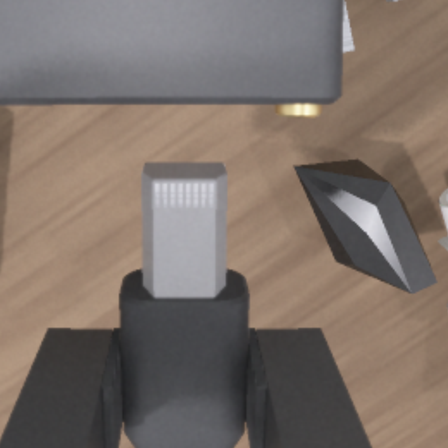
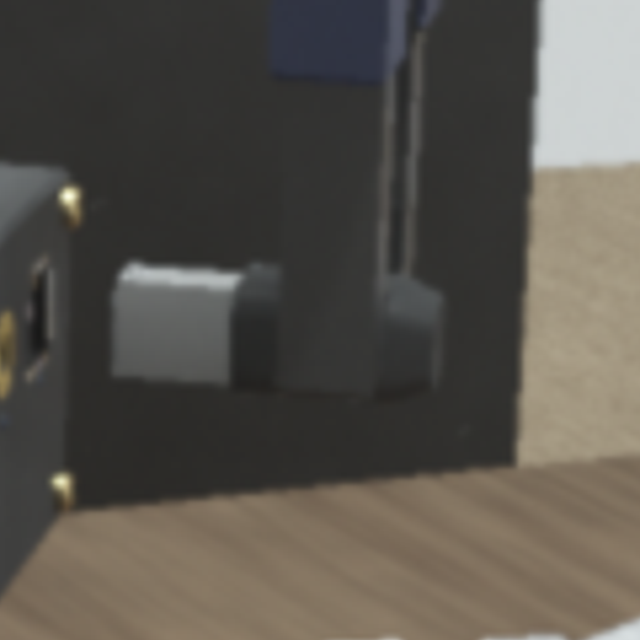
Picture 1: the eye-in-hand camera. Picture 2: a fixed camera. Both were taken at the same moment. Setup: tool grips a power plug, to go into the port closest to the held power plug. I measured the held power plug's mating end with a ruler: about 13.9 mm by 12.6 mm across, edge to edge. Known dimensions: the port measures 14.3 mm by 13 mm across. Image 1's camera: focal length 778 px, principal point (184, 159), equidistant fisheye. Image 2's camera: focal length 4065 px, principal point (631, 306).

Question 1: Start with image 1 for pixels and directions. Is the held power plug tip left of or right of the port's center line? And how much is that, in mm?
2.4 mm right
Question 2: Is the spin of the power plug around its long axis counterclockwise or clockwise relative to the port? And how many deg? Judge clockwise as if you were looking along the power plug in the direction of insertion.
0 degrees
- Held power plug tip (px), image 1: (184, 170)
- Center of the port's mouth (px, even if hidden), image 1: (167, 92)
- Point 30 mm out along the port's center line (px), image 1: (168, 287)
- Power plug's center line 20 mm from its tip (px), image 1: (184, 297)
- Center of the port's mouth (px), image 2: (39, 315)
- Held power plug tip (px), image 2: (120, 319)
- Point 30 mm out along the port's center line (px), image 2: (241, 330)
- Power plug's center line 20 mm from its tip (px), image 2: (254, 329)
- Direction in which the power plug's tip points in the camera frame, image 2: [-1.00, -0.07, 0.05]
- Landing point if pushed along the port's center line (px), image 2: (42, 313)
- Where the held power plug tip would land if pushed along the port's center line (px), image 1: (184, 92)
